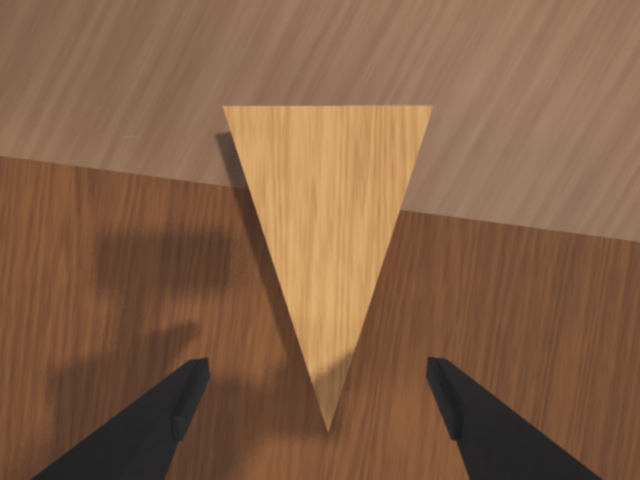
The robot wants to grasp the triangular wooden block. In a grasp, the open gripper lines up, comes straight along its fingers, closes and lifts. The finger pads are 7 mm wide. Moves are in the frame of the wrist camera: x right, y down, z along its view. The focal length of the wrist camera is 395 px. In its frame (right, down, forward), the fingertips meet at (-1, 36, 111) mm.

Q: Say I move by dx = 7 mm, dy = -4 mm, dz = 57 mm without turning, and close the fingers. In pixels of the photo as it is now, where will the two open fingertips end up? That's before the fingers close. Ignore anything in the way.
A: (264, 314) and (407, 313)

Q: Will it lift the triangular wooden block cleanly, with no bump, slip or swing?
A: Yes.
